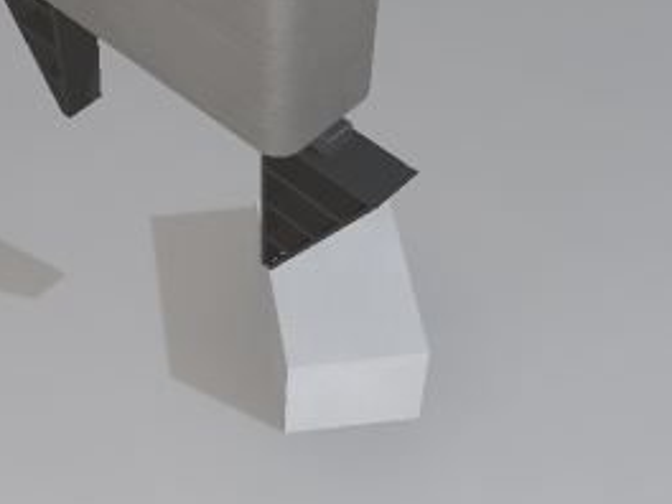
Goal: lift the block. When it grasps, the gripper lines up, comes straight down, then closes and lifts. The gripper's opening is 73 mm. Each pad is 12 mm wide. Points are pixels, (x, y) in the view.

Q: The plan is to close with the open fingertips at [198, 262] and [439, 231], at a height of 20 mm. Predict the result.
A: It's held firmly, and lifts cleanly.
